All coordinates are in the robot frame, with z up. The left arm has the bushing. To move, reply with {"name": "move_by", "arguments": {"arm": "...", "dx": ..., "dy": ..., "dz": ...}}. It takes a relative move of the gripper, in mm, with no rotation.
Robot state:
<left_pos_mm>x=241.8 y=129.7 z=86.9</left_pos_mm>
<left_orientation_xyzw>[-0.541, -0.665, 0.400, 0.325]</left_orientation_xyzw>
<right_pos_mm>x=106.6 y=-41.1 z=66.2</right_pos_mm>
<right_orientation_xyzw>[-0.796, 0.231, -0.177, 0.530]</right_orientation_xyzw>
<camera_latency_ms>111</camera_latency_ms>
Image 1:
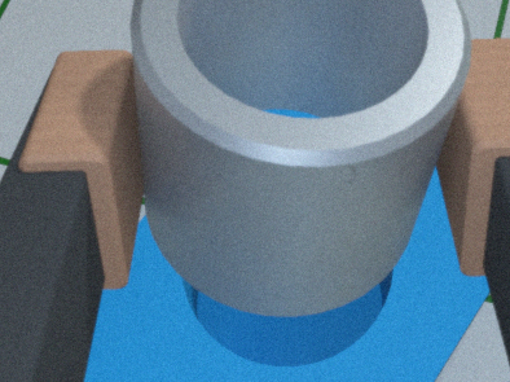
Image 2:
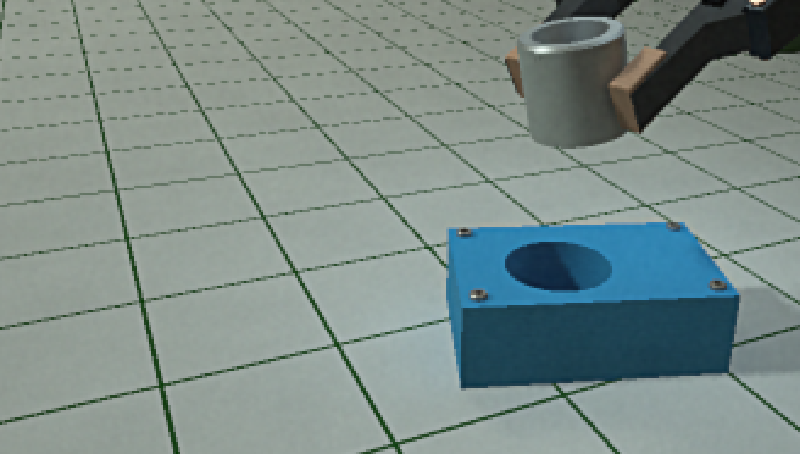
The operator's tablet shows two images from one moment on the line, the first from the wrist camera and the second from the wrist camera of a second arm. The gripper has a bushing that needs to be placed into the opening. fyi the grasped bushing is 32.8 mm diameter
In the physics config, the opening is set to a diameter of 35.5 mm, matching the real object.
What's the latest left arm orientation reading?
[-0.541, -0.665, 0.400, 0.325]
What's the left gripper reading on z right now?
86.9 mm
